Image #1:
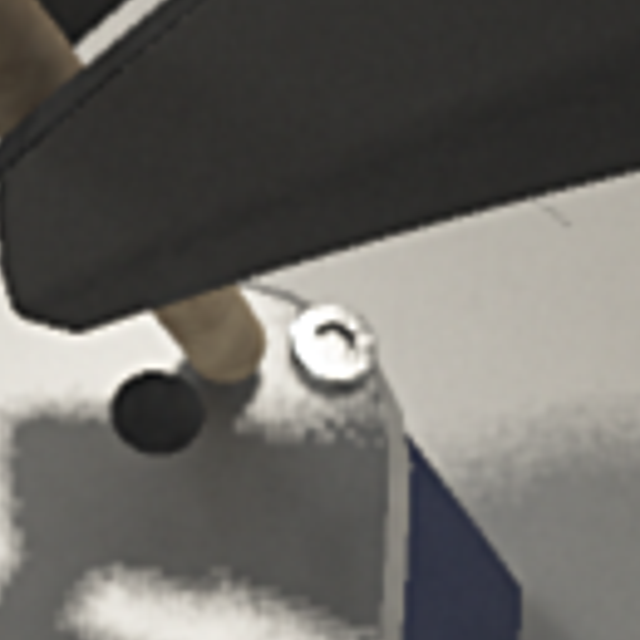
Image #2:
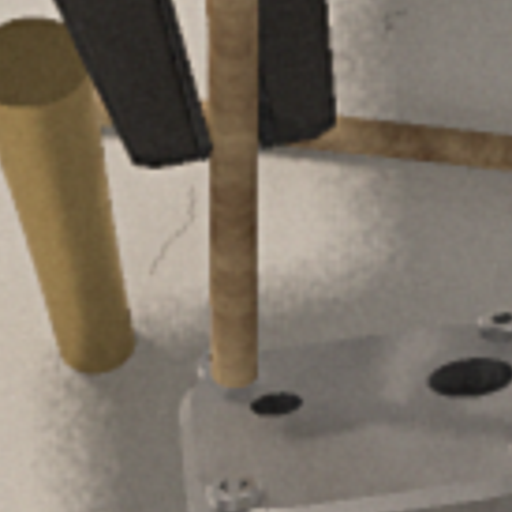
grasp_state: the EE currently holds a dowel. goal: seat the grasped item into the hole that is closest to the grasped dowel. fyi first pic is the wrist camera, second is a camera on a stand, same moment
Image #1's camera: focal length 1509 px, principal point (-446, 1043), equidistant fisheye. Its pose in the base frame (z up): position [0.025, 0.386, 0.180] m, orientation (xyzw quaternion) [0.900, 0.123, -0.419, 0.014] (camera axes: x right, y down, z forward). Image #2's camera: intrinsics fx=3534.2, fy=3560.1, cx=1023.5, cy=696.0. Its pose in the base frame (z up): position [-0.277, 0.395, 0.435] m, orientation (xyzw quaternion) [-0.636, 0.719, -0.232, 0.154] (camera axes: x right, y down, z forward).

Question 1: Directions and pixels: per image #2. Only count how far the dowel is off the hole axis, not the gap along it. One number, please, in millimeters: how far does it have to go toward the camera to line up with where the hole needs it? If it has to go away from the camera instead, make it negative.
+4.3 mm
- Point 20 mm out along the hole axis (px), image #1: (147, 262)
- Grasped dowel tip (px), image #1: (226, 342)
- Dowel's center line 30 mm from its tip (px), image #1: (66, 133)
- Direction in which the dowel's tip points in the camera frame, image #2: [-0.15, 0.71, 0.69]

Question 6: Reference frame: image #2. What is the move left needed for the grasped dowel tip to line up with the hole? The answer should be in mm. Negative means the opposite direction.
-4.1

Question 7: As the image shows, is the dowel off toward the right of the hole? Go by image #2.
No

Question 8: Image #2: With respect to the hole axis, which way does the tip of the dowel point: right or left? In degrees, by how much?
Left, 7°

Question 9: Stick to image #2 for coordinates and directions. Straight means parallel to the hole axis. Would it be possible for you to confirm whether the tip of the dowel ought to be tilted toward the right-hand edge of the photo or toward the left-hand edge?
It ought to be tilted toward the right-hand edge.
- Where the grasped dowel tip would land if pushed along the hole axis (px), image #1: (225, 360)
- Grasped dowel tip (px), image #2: (234, 373)

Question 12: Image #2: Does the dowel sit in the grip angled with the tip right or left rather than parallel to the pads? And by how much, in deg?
Left, 5°
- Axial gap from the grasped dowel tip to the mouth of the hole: 2.6 mm
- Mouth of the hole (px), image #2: (276, 404)
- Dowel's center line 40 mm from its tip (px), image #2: (232, 86)
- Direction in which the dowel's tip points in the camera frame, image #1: [0.62, -0.08, 0.78]
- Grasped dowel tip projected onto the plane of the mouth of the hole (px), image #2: (238, 393)

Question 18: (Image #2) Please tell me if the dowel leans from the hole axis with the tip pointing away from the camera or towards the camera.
Away

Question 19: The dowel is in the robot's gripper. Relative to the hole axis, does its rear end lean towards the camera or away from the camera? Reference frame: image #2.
Towards
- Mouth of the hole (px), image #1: (156, 412)
